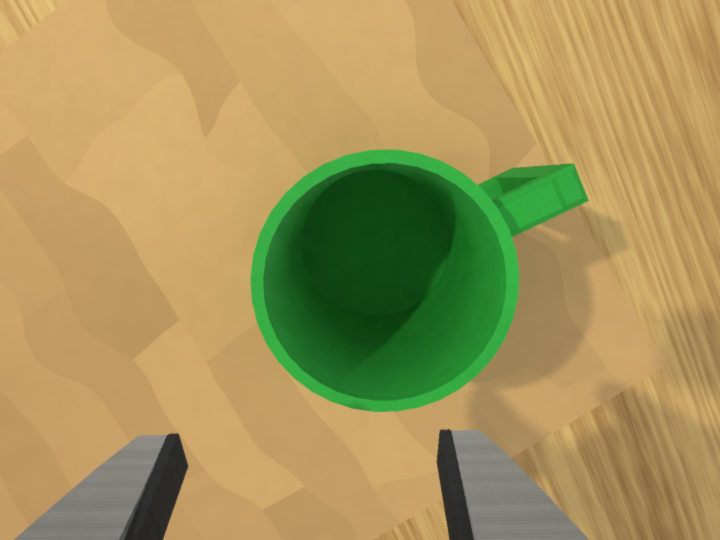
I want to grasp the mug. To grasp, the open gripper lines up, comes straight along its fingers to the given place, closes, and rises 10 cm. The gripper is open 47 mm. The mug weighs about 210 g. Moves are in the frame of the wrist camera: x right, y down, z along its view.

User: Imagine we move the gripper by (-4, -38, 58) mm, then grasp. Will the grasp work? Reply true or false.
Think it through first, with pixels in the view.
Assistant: Open fingertips: (237, 255) and (392, 252)
Their height above the table: 77 mm
Way in: clear.
The fingers overlap it by 18 mm from their tips.
Width at the pads: 4 mm
Once gripped, the pads press on it head-on.
Weight: about 210 g
Center of mass: (393, 250)
The pads can hold that.
Answer: true

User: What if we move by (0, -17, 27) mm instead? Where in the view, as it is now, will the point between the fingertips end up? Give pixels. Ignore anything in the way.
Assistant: (322, 334)

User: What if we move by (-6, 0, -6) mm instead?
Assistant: (270, 459)
